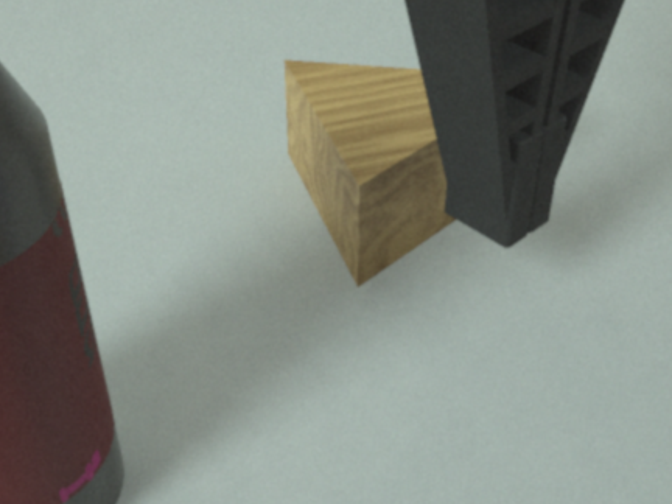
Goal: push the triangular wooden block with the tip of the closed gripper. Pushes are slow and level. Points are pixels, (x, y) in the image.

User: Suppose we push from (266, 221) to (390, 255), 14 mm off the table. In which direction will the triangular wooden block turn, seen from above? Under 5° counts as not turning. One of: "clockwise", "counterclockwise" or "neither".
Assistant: counterclockwise
